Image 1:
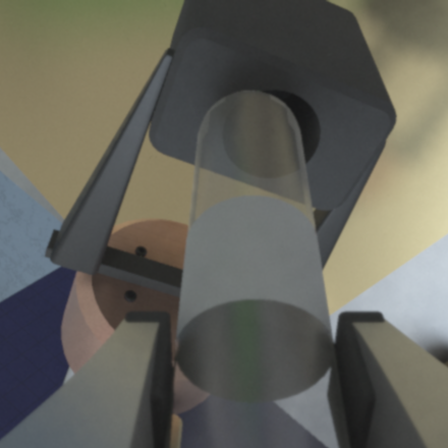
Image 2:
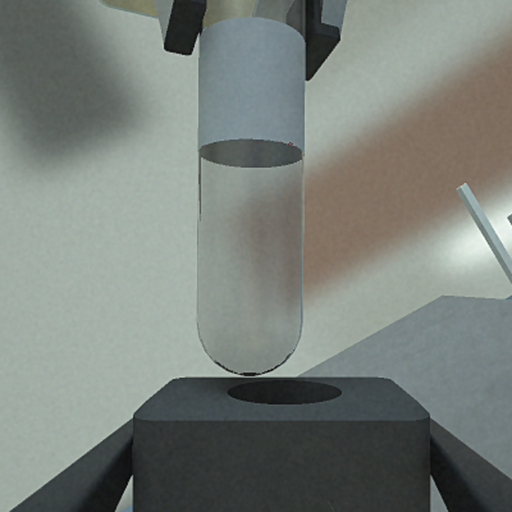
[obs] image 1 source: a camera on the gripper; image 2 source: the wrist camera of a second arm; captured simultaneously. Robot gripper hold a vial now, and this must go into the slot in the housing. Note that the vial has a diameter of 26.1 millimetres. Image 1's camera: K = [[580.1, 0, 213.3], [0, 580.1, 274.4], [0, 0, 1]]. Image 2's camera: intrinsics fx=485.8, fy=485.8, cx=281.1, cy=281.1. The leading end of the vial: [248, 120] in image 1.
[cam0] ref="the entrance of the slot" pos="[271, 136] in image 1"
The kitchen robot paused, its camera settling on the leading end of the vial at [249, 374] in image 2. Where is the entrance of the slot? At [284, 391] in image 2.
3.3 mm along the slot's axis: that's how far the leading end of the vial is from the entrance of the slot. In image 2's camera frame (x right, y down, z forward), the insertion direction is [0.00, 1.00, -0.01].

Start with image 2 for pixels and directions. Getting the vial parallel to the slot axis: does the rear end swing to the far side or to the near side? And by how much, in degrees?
0°

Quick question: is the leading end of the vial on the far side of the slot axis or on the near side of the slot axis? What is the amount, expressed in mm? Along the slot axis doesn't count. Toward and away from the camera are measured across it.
3.9 mm to the far side

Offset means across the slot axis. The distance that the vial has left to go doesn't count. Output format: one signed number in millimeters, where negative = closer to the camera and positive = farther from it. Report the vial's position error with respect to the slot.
3.9

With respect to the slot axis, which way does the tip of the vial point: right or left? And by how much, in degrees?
0°
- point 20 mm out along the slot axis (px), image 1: [274, 175]
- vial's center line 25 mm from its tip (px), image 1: [249, 170]
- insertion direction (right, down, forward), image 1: [0.04, -0.67, 0.74]
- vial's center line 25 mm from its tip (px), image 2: [250, 272]
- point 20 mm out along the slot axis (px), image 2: [284, 307]
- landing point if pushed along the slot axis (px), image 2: [249, 387]
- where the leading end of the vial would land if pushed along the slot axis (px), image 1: [248, 114]

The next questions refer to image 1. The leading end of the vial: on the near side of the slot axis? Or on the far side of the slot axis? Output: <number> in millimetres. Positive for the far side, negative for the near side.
-7.1

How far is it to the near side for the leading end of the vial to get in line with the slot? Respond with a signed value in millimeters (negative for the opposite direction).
-7.1
